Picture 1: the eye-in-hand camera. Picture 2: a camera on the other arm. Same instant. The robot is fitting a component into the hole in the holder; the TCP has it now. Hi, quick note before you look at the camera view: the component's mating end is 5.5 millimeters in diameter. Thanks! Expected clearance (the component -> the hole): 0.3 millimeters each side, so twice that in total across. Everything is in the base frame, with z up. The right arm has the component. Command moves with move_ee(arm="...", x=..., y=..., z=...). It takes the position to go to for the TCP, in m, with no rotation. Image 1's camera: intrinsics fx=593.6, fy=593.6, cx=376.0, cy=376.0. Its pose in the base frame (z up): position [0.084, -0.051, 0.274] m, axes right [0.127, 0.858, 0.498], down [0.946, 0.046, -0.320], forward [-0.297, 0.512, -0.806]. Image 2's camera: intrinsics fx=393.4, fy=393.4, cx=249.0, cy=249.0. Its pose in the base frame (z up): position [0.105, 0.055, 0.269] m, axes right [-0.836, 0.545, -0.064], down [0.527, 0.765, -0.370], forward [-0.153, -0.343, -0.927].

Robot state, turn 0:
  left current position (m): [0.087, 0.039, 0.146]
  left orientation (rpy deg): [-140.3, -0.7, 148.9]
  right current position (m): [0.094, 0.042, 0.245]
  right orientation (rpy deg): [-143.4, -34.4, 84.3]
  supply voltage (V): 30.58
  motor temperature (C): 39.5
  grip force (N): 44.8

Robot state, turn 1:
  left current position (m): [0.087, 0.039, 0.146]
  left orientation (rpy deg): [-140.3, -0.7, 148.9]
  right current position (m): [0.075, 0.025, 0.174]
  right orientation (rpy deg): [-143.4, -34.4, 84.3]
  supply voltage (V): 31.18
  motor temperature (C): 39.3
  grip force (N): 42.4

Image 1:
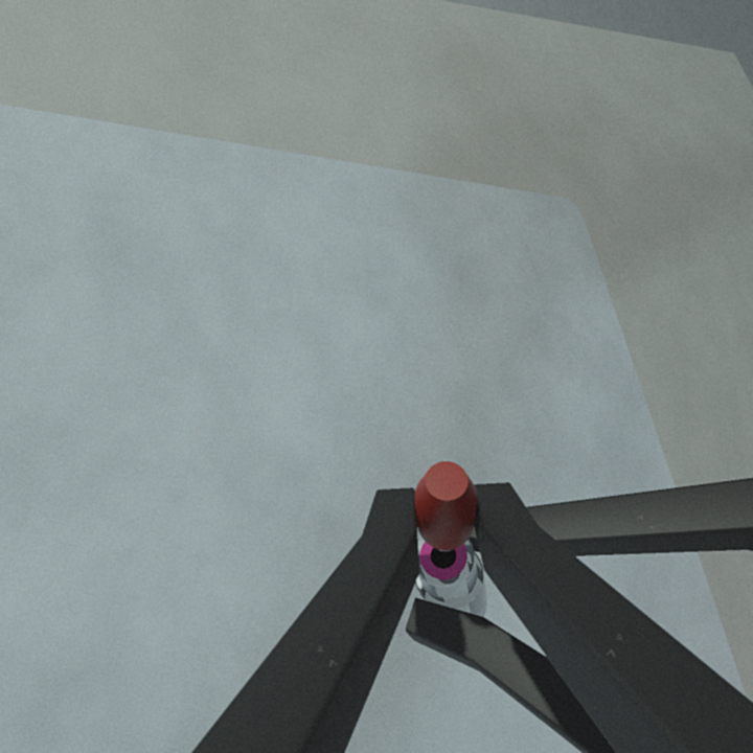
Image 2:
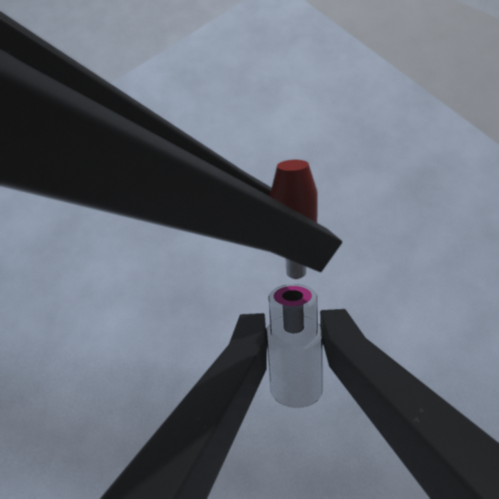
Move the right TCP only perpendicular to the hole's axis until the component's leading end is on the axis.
move_ee(arm="right", x=0.076, y=0.024, z=0.174)
